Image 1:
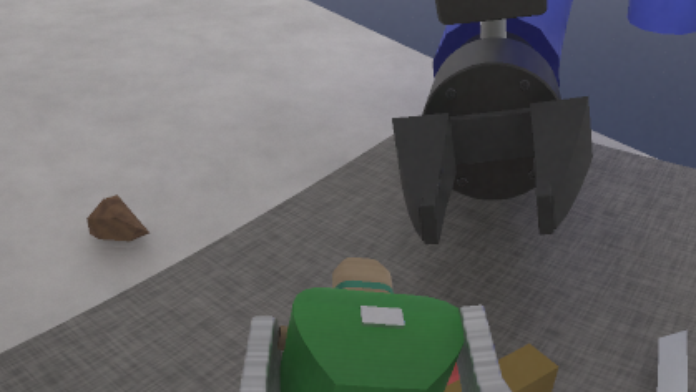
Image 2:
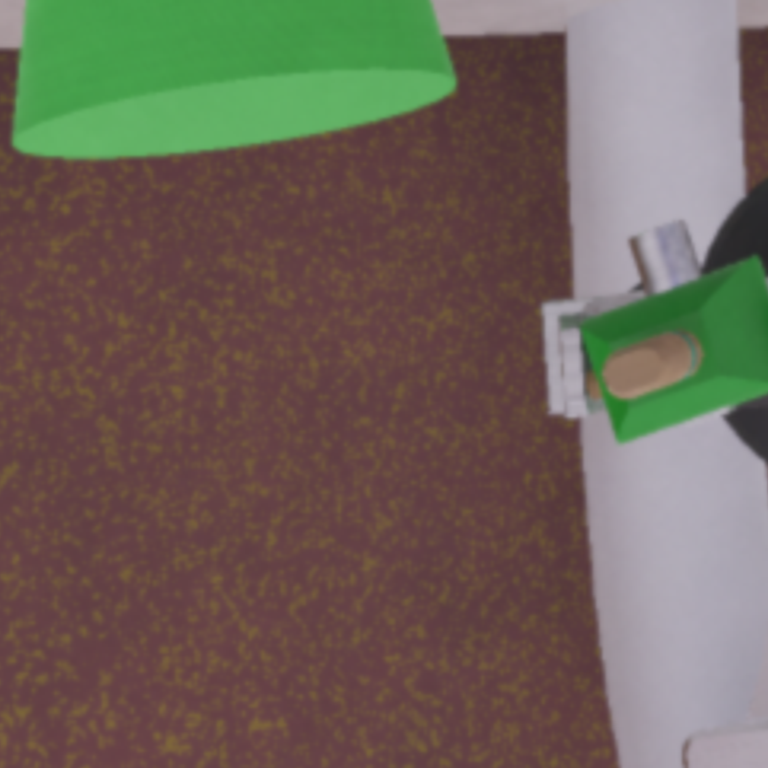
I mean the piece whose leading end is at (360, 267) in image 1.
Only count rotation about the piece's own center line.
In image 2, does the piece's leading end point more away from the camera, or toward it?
toward
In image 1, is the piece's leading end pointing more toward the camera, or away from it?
away
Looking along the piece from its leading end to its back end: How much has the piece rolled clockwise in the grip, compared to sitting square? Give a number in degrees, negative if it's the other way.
-13
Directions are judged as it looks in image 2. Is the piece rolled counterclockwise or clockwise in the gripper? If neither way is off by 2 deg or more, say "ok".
counterclockwise
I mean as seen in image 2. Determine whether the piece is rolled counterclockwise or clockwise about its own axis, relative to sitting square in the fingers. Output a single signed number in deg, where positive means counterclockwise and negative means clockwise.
+13
